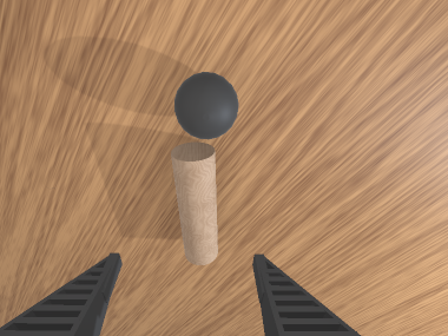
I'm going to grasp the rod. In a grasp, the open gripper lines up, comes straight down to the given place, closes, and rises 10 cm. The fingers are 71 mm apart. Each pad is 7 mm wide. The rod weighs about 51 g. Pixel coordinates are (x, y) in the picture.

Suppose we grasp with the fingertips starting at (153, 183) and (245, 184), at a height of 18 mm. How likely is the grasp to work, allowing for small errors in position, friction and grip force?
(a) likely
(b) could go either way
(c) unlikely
a
